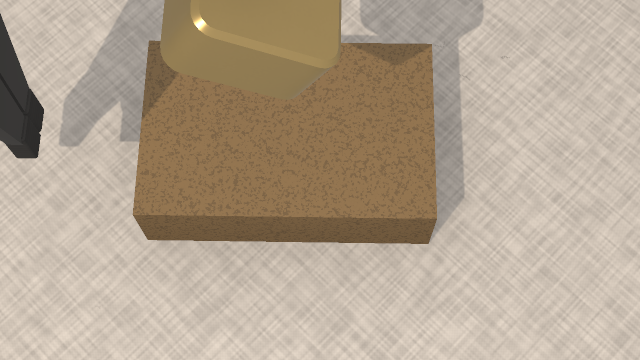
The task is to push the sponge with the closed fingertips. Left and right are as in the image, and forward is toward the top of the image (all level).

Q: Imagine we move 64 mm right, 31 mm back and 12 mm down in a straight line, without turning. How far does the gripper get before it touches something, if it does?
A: About 40 mm
